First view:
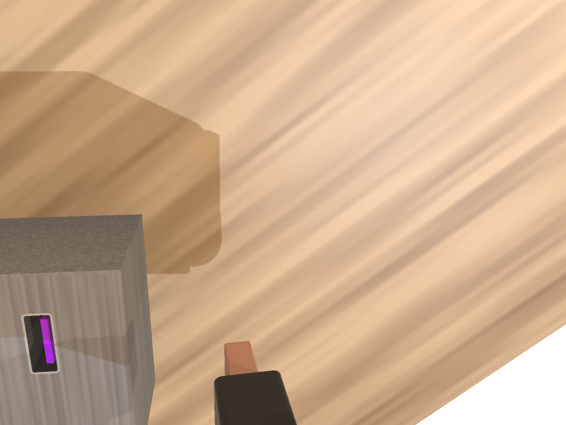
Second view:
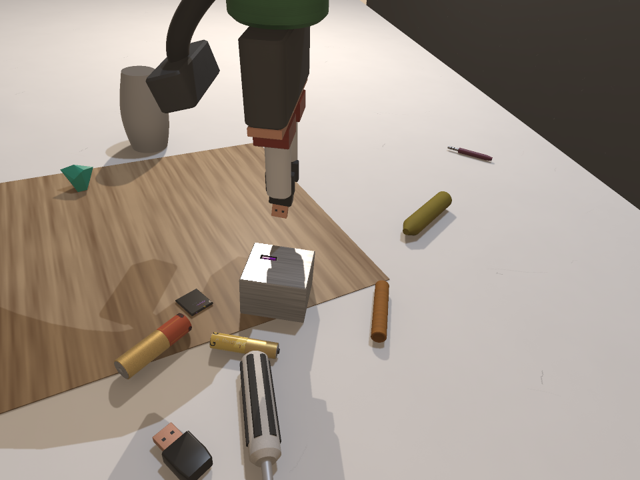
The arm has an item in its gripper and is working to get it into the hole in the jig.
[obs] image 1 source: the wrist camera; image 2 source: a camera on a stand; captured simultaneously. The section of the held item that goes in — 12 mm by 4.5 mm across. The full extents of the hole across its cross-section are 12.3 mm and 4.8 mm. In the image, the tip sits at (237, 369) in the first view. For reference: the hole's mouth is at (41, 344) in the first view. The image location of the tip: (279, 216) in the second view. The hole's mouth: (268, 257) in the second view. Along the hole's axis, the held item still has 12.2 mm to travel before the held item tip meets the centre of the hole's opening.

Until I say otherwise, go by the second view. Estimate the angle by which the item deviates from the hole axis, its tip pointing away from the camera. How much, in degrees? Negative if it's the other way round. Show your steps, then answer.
If it were straight, the item would be seen about 56° from end-on
It's seen about 61° from end-on
Its rear end leans 61 - 56 = 5° away from the camera, so its tip points toward the camera
Answer: -5
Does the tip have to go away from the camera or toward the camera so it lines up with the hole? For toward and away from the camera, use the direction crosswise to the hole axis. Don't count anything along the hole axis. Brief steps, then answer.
The second view: tip at (279, 216), hole at (268, 257)
The first view: tip at (237, 369), hole at (41, 344)
Let g be the gap along the axis, d the offset away from the second view's camera, and s the offset to the right in the second view
s ≈ 7.2 mm
In the second view it looks 32.2 mm out along the axis: 0.77 g + 0.64 d - 0.01 s = 32.2
In the first view it looks -8.6 mm out along the axis: 0.57 g - 0.55 d + 0.61 s = -8.6
Solving: g = 12.0 mm, d = 36.0 mm
Answer: toward
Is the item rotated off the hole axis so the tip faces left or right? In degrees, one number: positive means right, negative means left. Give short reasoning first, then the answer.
Tip at (279, 216)
10 mm back along its center line: (280, 204)
If it were straight, that would be at (279, 205)
The difference has a component of 0.9 px right
At about 1.32 px/mm, that's 0.9 / 1.32 = 0.7 mm
Its rear end leans asin(0.7 / 10) = 4° that way, so its tip points left
Answer: -4
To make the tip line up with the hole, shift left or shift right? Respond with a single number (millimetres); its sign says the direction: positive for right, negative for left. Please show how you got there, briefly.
Tip at (279, 216), hole at (268, 257)
Gap along the axis ≈ 12.2 mm
Pushed straight in, it lands at (279, 228)
Its miss has a component of 9.6 px right
Scale that way ≈ 1.33 px/mm
Offset = 9.6 / 1.33 = 7.2 mm
Answer: -7.2
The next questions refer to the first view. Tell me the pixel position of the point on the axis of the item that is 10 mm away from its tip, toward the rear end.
(245, 407)
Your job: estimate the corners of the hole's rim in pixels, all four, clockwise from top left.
(23, 316), (49, 314), (58, 371), (32, 372)
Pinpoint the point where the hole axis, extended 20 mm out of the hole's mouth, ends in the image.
(4, 412)
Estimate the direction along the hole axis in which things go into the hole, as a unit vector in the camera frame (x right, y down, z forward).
[-0.12, -0.33, 0.94]
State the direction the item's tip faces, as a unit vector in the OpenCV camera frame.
[-0.21, -0.37, 0.91]
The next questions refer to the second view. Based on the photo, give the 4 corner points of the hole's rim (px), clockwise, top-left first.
(261, 254), (277, 256), (276, 261), (259, 258)
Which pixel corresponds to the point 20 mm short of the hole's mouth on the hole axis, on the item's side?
(269, 235)
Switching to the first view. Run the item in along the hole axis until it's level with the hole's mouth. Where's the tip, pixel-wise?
(235, 334)
